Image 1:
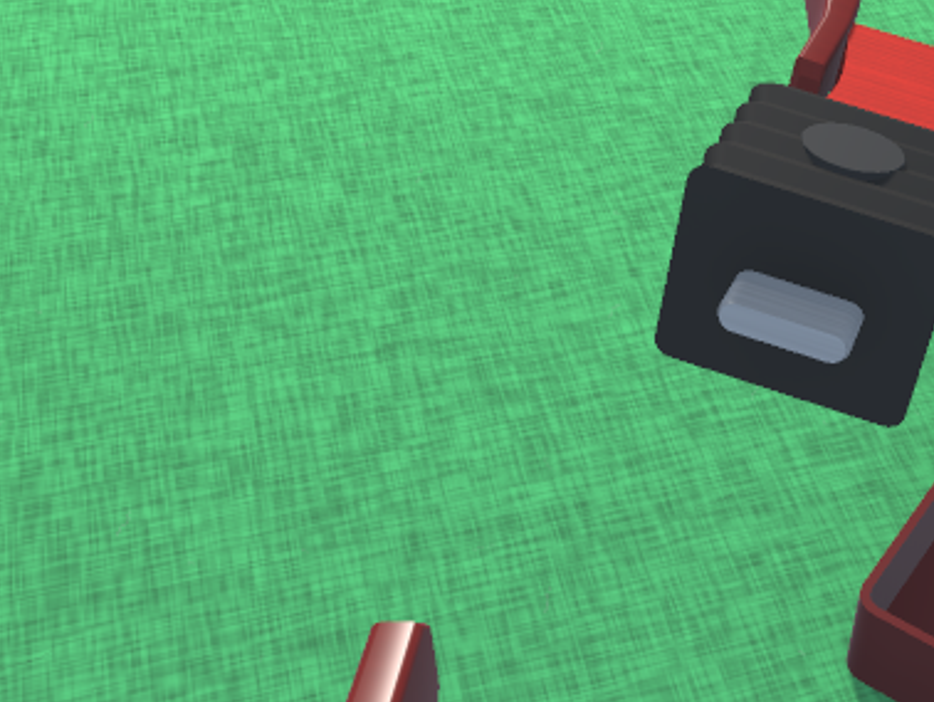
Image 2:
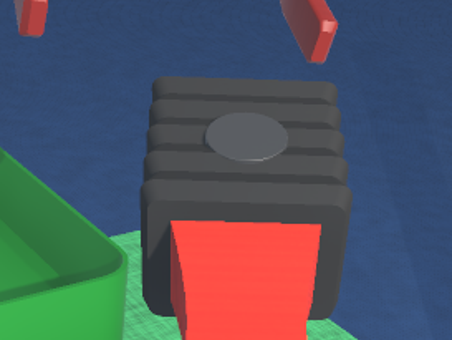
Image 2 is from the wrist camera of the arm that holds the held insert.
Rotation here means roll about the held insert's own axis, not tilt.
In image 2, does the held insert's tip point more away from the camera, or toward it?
away
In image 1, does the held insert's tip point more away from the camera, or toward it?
toward
